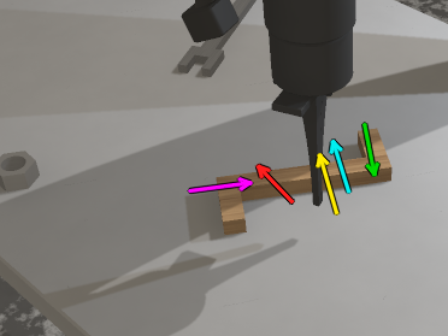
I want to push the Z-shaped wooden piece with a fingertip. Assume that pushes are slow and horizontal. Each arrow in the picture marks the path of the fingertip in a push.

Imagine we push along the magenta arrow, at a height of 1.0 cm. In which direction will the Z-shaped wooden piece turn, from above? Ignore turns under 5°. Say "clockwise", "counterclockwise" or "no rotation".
no rotation
